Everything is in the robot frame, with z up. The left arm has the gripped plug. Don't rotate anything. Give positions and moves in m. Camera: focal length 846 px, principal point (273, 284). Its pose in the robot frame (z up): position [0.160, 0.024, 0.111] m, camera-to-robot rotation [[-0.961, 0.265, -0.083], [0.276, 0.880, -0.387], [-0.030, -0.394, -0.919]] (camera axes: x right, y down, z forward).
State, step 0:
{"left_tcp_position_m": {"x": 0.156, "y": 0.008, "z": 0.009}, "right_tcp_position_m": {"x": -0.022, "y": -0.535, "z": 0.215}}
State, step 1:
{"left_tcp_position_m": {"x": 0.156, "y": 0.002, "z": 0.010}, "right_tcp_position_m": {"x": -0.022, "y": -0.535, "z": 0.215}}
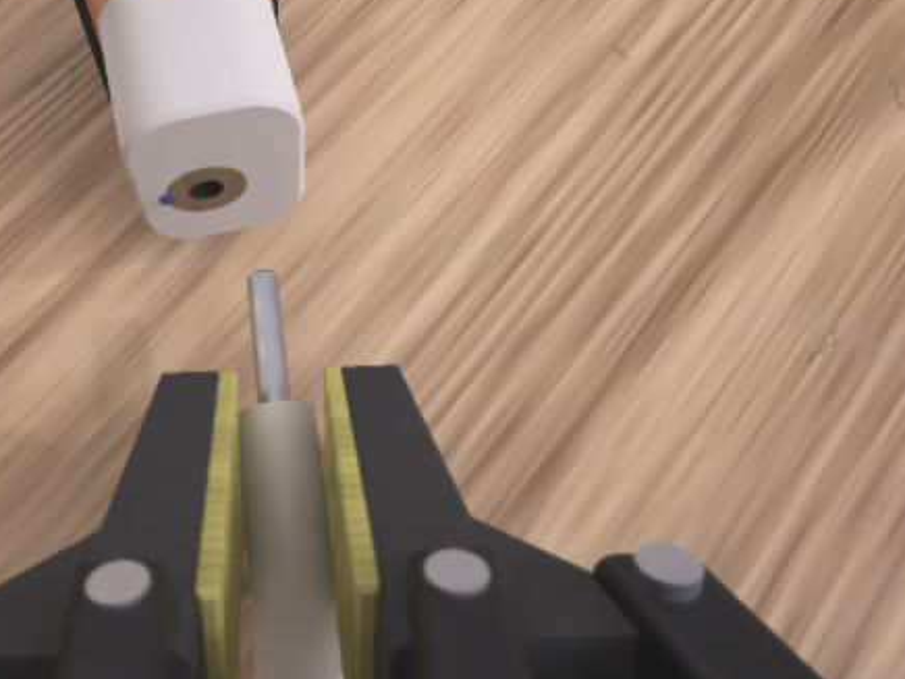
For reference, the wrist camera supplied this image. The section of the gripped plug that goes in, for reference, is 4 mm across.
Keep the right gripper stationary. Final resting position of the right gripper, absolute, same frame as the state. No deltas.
{"x": -0.022, "y": -0.535, "z": 0.215}
